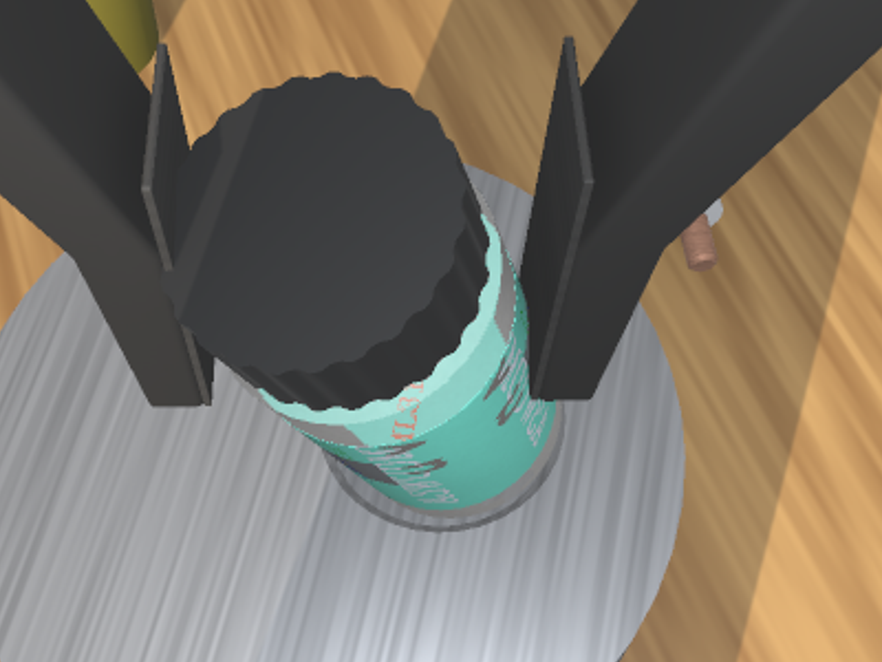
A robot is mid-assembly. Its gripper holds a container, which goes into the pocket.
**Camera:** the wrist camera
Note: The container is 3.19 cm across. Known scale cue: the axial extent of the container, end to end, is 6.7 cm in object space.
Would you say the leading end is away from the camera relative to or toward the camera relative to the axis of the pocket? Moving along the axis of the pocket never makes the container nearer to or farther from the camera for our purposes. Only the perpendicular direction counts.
Toward
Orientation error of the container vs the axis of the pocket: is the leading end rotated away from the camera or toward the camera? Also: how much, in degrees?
9° away
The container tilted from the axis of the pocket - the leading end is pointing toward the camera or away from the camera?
Away
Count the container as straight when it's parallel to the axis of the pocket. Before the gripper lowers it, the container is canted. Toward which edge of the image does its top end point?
Left
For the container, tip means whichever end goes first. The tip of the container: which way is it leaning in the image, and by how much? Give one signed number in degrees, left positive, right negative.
-12°
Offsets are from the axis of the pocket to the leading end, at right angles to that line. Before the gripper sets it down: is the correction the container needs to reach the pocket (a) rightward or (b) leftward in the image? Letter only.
b
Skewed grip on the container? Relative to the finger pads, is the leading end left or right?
Right
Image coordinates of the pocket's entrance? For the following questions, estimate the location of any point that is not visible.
(440, 415)
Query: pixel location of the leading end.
(455, 415)
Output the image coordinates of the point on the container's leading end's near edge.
(461, 506)
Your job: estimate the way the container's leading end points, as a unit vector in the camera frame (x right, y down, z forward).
[0.28, 0.26, 0.92]
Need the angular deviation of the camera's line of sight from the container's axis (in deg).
20
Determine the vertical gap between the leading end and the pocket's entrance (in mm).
15.0
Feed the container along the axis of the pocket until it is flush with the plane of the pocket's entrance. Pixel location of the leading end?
(456, 455)
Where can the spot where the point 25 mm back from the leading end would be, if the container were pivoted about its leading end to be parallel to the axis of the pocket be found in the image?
(454, 331)
